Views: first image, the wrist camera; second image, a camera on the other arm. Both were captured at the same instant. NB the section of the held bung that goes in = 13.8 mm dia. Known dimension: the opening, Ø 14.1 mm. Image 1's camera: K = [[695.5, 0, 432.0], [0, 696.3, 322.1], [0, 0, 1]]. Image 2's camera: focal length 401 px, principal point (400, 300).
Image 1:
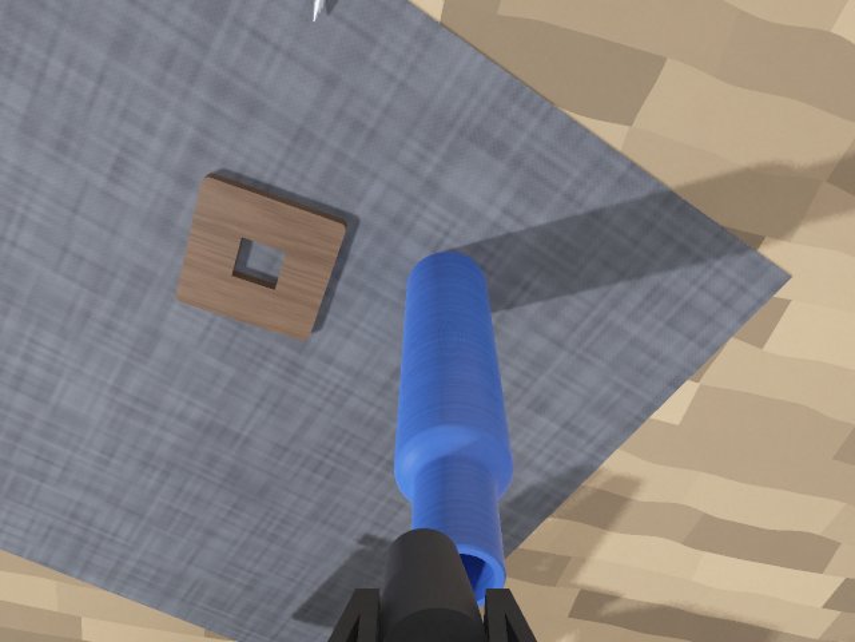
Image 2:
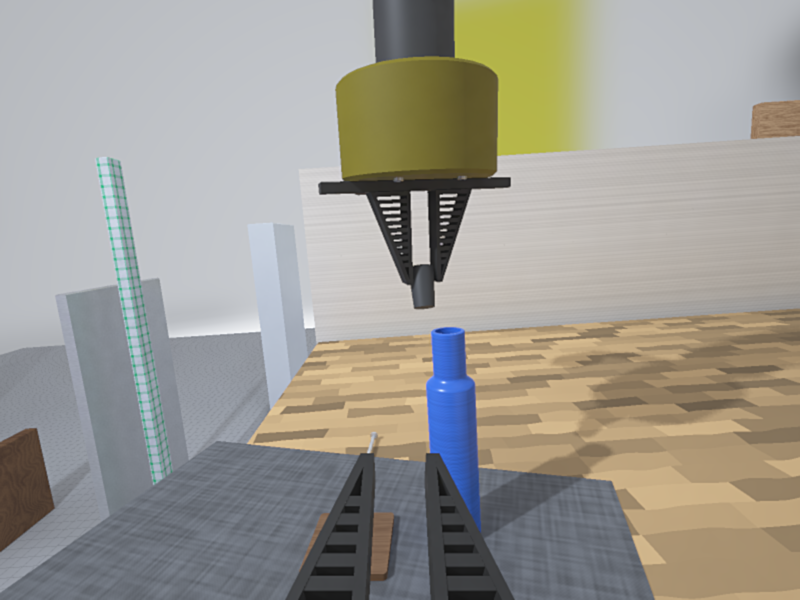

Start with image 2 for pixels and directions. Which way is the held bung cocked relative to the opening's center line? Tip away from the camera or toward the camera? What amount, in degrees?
toward, 19.3°

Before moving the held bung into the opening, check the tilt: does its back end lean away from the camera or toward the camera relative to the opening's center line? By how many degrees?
away, 19.3°

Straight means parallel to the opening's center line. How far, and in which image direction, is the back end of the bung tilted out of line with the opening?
2.4° to the left

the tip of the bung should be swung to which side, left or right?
left

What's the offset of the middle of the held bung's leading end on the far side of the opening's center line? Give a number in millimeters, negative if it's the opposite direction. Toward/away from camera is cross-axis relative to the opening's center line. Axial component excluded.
13

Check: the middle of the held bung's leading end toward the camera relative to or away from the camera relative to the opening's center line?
away
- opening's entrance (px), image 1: (458, 580)
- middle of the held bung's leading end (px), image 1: (422, 563)
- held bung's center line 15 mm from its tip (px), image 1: (429, 619)
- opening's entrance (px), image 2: (447, 330)
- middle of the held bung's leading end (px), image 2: (424, 307)
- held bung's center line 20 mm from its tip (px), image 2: (421, 273)
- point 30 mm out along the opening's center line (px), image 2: (445, 274)
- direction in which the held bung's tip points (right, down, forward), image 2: [0.08, 0.98, -0.18]
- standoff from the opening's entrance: 11 mm
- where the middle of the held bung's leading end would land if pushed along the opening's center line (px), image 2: (425, 326)
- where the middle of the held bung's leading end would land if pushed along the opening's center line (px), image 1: (423, 513)

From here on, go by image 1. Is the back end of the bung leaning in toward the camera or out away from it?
toward

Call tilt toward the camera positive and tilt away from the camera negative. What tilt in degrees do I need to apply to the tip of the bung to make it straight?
+18.9°
